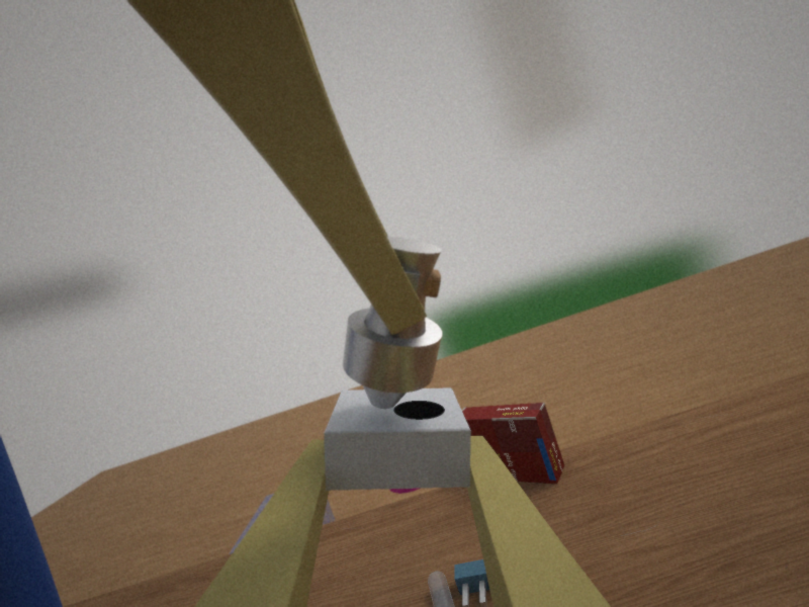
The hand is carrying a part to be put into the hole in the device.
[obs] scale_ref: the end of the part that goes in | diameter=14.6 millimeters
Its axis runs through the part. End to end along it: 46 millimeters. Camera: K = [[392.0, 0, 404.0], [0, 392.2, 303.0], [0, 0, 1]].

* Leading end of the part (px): (382, 400)
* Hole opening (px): (419, 409)
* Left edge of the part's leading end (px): (369, 399)
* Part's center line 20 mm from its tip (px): (393, 338)
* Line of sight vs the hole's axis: 69°
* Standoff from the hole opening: 0.004 m
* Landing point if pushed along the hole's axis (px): (382, 413)
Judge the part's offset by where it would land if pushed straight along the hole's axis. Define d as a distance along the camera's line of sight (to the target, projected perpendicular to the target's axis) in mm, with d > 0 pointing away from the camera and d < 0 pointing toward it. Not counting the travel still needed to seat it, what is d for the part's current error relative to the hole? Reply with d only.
-2
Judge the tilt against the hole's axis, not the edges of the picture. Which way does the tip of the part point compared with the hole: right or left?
Left
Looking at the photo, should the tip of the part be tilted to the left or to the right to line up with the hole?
To the right.
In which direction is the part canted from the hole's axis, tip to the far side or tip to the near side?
Far side
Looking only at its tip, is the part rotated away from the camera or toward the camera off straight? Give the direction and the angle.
Away from the camera, 13°
